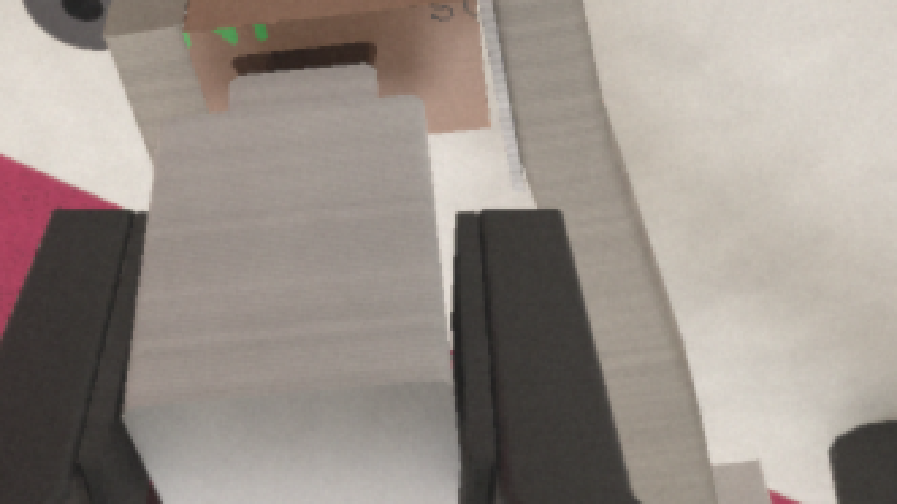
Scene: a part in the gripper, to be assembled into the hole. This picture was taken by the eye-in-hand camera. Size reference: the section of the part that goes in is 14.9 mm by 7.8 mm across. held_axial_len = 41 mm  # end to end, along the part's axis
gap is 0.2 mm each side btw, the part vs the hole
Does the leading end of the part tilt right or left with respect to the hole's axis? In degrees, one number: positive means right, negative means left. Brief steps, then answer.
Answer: Leading end at (306, 95)
30 mm back along its center line: (306, 349)
If it were straight, that would be at (290, 339)
The difference has a component of 16.8 px right
At about 12.01 px/mm, that's 16.8 / 12.01 = 1.4 mm
Its rear end leans asin(1.4 / 30) = 3° that way, so its leading end points left
Final answer: -3

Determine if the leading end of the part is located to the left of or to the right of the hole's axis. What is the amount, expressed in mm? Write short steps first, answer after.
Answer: Leading end at (306, 95), hole at (309, 77)
Gap along the axis ≈ 2.8 mm
Pushed straight in, it lands at (308, 77)
Its miss has a component of 1.1 px left
Scale that way ≈ 9.58 px/mm
Offset = 1.1 / 9.58 = 0.1 mm
Final answer: 0.1 mm left

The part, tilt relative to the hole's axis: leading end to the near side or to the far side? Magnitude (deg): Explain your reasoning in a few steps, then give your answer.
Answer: Leading end at (306, 95)
30 mm back along its center line: (306, 349)
If it were straight, that would be at (290, 339)
The difference has a component of 10.3 px to the far side
At about 7.15 px/mm, that's 10.3 / 7.15 = 1.4 mm
Its rear end leans asin(1.4 / 30) = 3° that way, so its leading end points to the near side
Final answer: 3 degrees to the near side

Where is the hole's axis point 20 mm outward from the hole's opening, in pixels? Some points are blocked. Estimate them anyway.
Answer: (299, 222)

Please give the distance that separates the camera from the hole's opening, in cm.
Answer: 12.1 cm

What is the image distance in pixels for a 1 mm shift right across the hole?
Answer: 9.6

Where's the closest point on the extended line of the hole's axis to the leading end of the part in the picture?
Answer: (308, 96)
